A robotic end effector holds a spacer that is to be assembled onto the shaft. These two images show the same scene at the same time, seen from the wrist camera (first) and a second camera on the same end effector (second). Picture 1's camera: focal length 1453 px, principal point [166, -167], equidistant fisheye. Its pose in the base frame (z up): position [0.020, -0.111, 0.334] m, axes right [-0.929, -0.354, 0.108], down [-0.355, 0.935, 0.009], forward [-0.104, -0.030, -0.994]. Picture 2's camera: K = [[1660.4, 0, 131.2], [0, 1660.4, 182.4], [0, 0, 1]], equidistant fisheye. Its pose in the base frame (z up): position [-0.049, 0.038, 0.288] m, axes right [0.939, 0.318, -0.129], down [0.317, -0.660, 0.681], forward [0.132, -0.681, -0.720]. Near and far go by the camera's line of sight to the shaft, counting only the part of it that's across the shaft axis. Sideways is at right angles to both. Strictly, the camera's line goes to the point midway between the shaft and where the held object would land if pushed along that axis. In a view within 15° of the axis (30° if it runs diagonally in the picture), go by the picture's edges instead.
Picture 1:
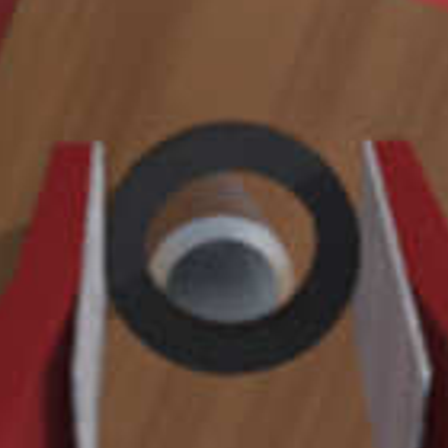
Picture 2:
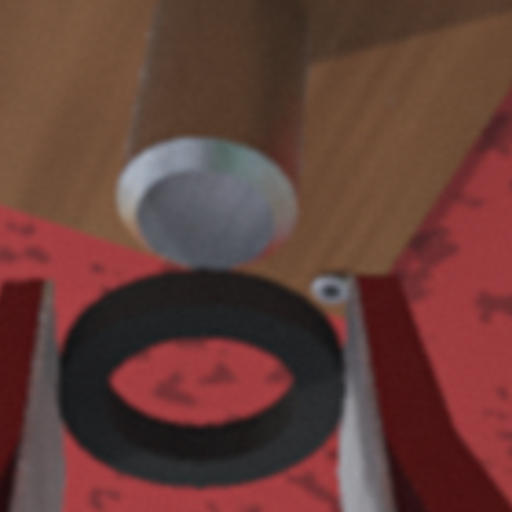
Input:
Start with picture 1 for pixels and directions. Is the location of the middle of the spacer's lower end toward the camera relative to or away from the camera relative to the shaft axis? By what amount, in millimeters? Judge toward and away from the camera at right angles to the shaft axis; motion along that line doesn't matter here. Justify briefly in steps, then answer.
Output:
Picture 1: leading end at [230, 242], shaft at [221, 293]
Picture 2: leading end at [201, 364], shaft at [205, 220]
Let g be the gap along the axis, d the offset away from picture 1's camera, and s the offset to the right in picture 1
s ≈ 3.3 mm
In picture 1 it looks -4.5 mm out along the axis: 0.35 g + 0.94 d - 0.03 s = -4.5
In picture 2 it looks 13.4 mm out along the axis: 0.7 g - 0.61 d + 0.37 s = 13.4
Solving: g = 10.1 mm, d = -8.4 mm
=> Toward, 8.4 mm
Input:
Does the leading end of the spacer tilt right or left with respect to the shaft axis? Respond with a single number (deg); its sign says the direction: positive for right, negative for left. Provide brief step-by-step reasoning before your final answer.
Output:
Leading end at [230, 242]
10 mm back along its center line: [234, 271]
If it were straight, that would be at [245, 270]
The difference has a component of 9.9 px left
At about 10.1 px/mm, that's 9.9 / 10.1 = 1.0 mm
Its tail end leans asin(1.0 / 10) = 6° that way, so its leading end points right
=> 6
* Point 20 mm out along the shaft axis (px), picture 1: [250, 354]
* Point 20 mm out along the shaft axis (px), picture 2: [182, 382]
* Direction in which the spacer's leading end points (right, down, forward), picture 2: [0.02, -0.68, 0.73]
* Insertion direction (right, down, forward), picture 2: [0.13, -0.68, 0.72]
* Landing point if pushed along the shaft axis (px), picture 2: [211, 287]
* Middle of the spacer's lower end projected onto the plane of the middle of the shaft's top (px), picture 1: [216, 217]
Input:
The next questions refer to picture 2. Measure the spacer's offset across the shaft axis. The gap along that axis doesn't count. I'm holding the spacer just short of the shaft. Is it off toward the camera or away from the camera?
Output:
It's off away from the camera.
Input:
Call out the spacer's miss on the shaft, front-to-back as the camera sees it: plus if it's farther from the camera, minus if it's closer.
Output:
+9.0 mm
